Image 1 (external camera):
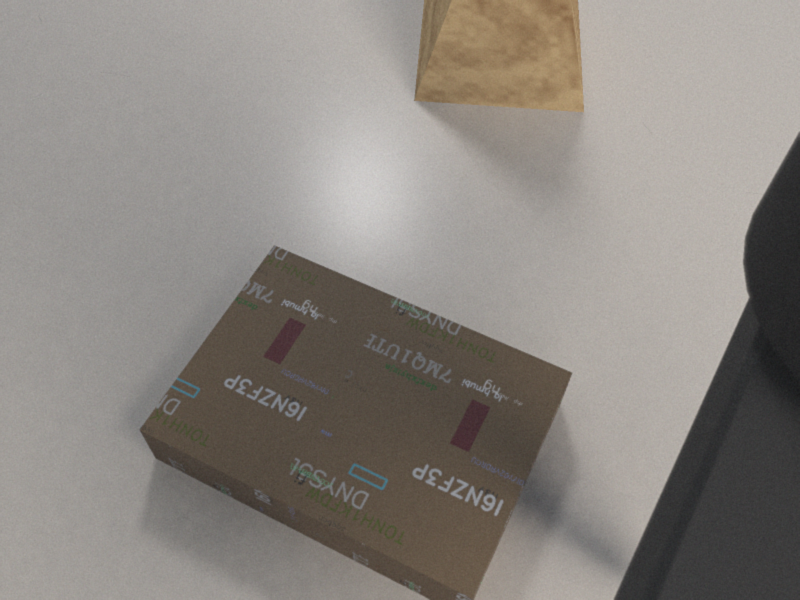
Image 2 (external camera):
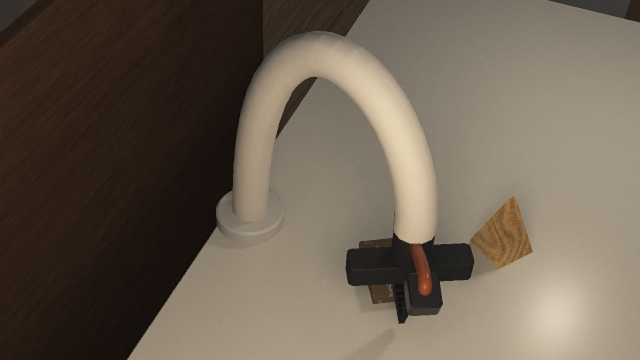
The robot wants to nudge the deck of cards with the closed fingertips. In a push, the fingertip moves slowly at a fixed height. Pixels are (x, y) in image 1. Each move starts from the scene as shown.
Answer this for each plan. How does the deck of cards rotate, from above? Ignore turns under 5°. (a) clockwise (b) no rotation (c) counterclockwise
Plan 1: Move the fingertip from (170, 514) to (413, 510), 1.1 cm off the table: c
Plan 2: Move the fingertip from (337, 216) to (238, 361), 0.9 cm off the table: c
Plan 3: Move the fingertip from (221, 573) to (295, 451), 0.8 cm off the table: a
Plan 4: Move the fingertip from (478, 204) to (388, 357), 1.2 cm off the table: b
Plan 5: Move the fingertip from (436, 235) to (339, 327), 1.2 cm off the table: c
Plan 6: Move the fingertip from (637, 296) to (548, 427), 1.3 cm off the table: a
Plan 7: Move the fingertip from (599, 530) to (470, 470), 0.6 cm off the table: b
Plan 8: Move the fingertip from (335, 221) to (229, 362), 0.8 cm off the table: c
